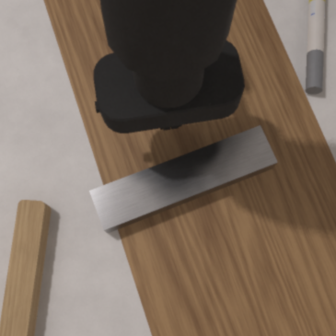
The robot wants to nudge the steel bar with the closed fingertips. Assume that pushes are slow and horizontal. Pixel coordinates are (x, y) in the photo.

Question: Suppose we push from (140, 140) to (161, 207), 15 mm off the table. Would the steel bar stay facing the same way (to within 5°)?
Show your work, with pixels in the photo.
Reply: In the photo, it goes mostly down.
The center of mass is at (183, 179).
The push's line passes left of the center of mass.
Pushing down, left of the center of mass, turns it counterclockwise.
Answer: No
